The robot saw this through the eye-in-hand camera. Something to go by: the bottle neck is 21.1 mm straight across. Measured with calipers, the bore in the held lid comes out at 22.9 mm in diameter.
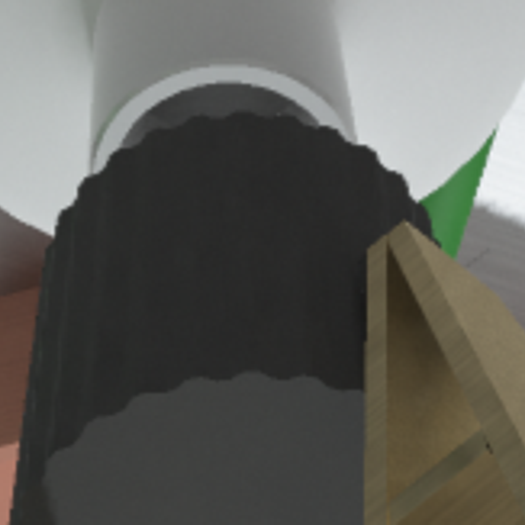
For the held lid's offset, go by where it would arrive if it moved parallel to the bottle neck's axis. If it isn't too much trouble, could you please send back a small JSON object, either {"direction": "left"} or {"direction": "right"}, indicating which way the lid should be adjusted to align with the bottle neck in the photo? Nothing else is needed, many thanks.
{"direction": "left"}

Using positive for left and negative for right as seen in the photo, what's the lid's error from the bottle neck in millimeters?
-0.8 mm

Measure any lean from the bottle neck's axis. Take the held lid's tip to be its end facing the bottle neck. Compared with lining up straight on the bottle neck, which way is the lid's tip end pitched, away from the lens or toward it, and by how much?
Away from the lens, 3.3°

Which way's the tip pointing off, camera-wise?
Away from the camera.

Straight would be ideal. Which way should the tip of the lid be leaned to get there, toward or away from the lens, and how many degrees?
Toward the lens, 3.3°
